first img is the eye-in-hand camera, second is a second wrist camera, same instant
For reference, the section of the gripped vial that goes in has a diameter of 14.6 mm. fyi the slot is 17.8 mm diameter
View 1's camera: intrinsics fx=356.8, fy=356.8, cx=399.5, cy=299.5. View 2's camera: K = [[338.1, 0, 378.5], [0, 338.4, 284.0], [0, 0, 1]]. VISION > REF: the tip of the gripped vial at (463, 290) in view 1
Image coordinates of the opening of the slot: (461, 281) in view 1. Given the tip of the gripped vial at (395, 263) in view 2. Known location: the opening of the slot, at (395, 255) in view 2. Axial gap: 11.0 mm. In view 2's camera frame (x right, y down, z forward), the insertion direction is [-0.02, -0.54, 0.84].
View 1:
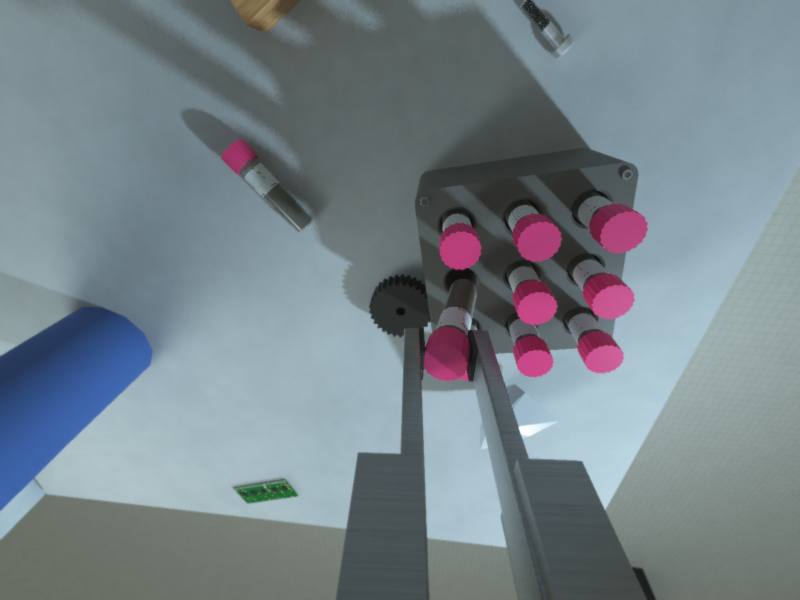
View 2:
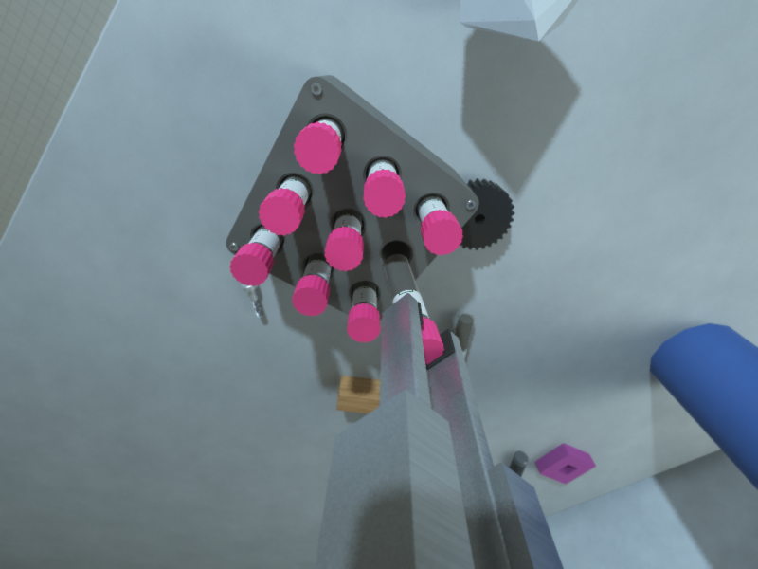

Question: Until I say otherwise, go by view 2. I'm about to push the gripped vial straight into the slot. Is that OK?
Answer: Not yet. Tilt the gripped vial's back end 6° left and 9° toward the camera, pivoting on its tip. Then push it straight in.
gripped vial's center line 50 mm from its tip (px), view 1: (449, 342)
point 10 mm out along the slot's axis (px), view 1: (462, 290)
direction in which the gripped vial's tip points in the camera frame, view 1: [0.27, -0.47, 0.84]
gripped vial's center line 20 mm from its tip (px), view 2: (402, 286)
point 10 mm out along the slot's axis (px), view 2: (397, 263)
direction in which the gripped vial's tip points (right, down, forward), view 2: [-0.15, -0.64, 0.76]
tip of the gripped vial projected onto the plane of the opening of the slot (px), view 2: (394, 254)
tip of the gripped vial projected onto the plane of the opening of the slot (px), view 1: (462, 281)
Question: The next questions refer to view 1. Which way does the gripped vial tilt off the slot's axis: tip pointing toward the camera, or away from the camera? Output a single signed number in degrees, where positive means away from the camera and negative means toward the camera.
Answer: +2
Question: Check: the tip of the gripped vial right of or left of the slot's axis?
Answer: right
